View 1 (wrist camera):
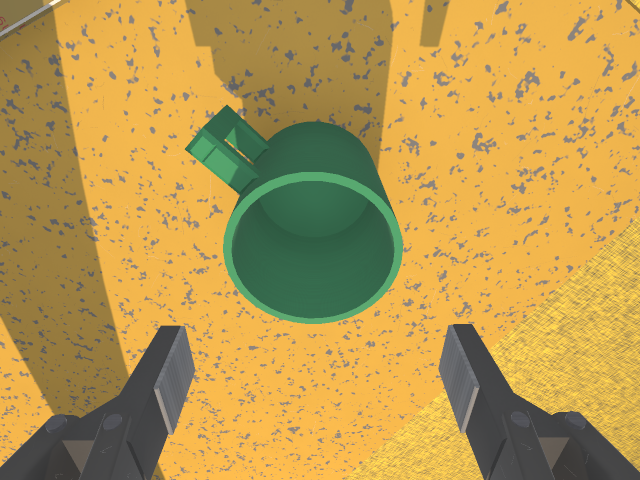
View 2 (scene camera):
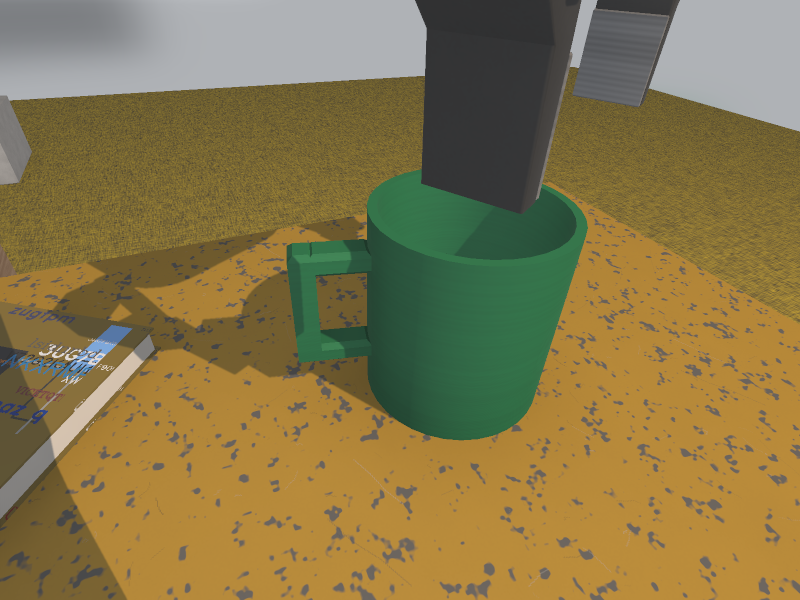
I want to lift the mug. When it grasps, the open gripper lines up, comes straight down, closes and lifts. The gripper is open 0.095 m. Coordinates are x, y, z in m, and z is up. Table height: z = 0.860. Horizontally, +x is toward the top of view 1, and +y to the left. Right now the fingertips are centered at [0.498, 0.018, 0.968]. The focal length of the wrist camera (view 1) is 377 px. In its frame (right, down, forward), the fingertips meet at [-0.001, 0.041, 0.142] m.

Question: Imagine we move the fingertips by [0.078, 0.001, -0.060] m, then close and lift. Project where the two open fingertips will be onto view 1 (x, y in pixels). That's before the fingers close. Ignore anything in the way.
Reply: [197, 101] and [429, 101]

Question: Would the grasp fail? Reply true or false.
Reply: true
